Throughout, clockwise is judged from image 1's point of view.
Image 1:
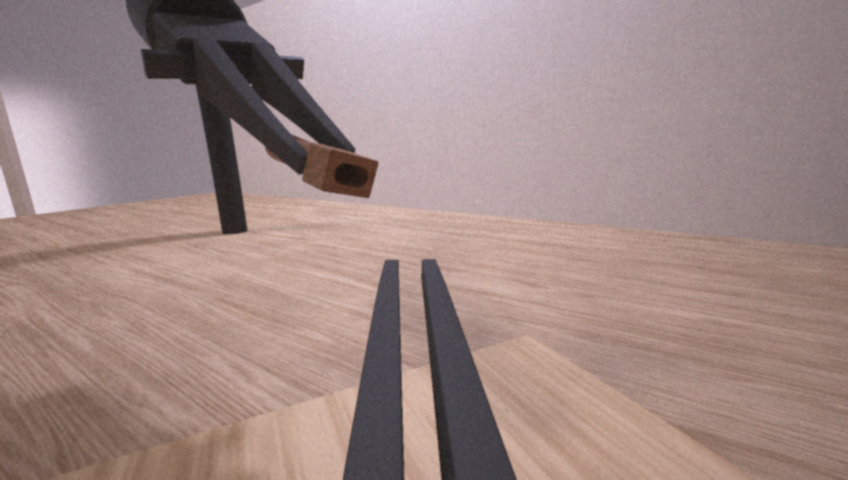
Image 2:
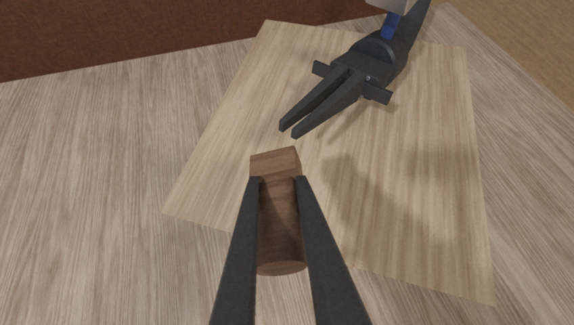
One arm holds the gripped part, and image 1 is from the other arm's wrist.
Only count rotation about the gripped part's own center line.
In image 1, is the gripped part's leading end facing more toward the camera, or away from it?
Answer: Toward
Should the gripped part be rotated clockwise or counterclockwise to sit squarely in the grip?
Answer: Counterclockwise
